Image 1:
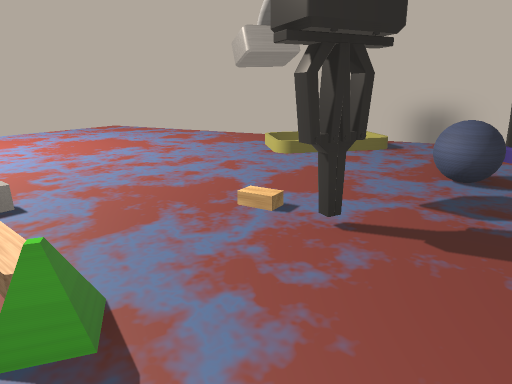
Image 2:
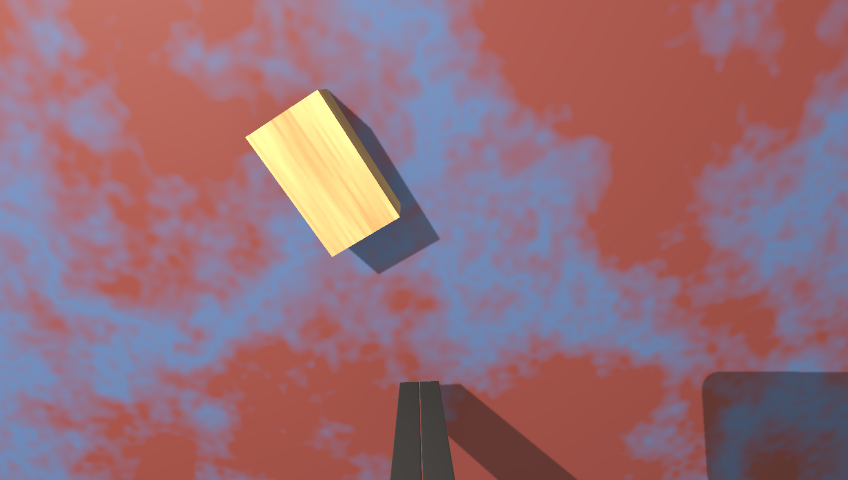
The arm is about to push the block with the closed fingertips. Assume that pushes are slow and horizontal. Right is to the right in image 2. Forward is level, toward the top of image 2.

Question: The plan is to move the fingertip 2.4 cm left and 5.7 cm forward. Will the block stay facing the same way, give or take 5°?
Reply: No
